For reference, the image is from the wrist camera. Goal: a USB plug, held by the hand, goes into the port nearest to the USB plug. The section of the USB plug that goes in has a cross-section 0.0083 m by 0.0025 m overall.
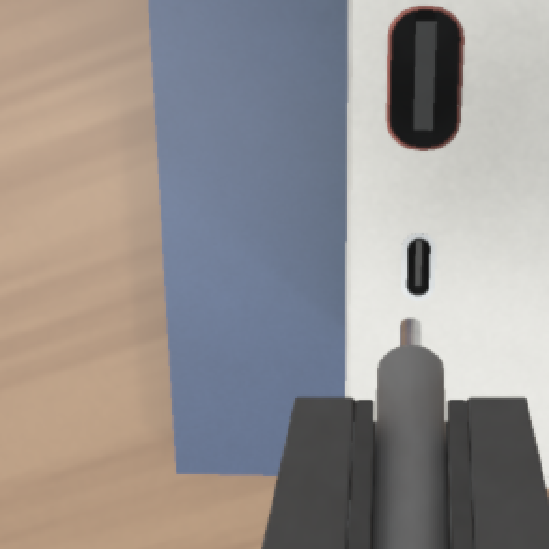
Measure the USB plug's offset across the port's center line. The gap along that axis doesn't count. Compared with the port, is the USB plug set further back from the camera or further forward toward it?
Further forward

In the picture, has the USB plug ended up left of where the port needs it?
Yes

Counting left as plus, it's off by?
0.9 mm

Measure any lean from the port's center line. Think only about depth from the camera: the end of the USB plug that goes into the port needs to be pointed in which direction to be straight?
Away from the camera

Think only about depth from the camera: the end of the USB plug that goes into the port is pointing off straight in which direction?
Toward the camera
